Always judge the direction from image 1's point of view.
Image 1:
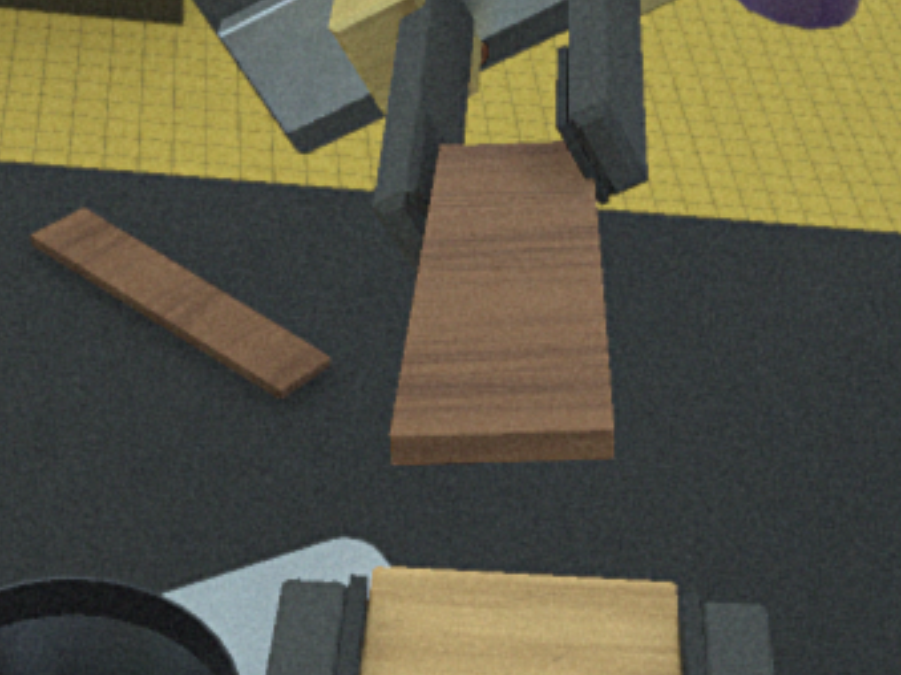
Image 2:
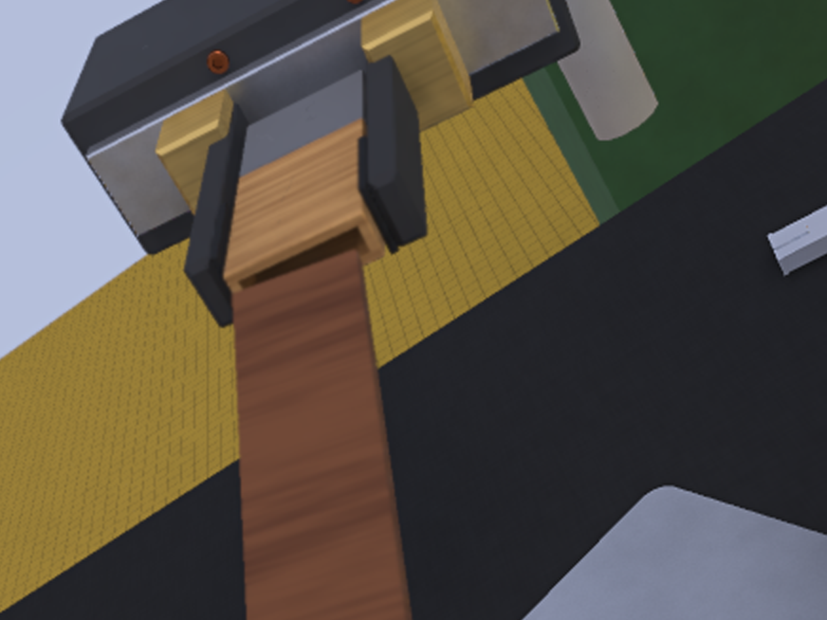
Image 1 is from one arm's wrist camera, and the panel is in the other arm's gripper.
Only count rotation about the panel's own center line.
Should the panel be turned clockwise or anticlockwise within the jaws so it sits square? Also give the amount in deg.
24.4 deg anticlockwise

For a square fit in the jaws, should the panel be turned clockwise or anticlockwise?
anticlockwise
